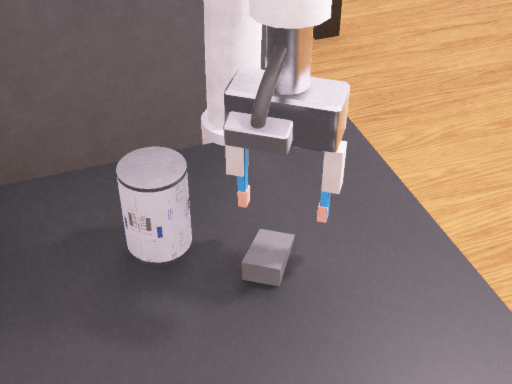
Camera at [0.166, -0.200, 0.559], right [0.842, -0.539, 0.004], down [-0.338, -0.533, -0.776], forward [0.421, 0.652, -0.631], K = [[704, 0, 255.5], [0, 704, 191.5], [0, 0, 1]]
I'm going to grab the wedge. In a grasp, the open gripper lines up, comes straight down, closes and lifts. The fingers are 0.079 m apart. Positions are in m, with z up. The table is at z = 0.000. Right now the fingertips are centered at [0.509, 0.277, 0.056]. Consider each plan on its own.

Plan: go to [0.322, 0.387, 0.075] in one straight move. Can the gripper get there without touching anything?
No.

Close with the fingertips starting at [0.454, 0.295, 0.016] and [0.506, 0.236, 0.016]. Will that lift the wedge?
Yes

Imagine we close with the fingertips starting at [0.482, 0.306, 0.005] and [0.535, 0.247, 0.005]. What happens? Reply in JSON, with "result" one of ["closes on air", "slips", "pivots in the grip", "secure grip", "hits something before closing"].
{"result": "secure grip"}

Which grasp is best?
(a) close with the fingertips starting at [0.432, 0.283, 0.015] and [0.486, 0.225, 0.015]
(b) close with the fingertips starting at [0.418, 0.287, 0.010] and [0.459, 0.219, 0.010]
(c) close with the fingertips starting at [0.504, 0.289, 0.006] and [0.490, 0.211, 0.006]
(a)

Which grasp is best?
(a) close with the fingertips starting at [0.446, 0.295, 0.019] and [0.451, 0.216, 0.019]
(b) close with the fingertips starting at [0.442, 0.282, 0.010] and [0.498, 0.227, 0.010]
(b)

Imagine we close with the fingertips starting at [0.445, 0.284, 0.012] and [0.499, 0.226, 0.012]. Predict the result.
It's held firmly, and lifts cleanly.
